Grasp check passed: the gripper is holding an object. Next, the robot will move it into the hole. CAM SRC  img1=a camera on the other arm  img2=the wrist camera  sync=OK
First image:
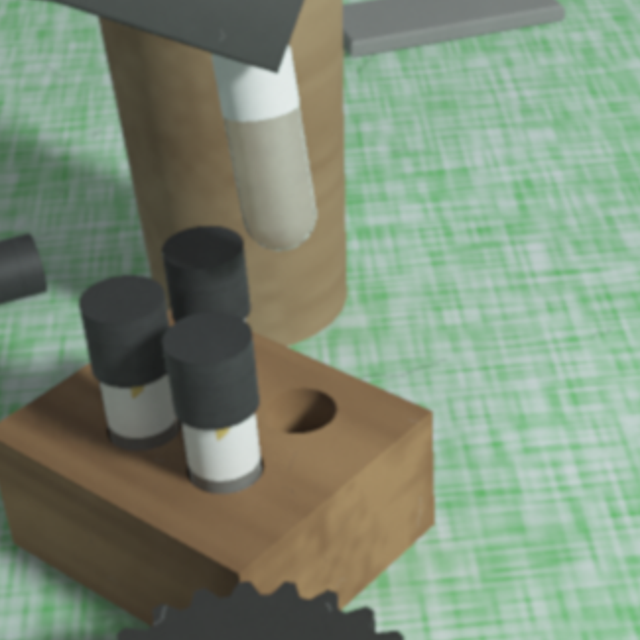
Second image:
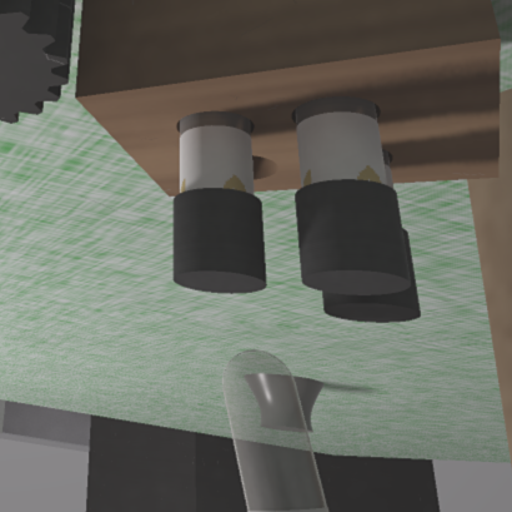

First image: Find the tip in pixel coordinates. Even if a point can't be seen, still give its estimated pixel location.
(285,247)
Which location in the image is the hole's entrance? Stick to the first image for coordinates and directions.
(300,410)
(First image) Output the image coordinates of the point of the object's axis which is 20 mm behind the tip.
(256,86)
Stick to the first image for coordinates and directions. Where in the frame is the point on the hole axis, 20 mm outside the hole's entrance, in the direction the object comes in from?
(288,283)
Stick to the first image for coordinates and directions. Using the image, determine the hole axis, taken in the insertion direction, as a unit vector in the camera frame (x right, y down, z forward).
[0.05, 0.78, 0.62]
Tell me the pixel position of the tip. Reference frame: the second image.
(250,350)
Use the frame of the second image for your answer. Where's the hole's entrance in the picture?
(242,168)
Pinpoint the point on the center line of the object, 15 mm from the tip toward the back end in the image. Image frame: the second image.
(281,484)
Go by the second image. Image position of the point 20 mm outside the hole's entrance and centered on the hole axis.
(248,308)
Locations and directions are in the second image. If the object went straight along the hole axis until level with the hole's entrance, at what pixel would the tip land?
(241,167)
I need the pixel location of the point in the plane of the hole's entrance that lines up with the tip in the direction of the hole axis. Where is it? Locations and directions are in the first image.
(300,410)
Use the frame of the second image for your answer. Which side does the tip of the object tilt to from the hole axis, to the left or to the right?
left
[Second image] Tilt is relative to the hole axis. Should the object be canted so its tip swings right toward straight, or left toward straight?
Right
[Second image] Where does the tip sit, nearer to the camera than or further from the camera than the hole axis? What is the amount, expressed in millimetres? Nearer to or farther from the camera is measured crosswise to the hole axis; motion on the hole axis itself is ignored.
0 mm
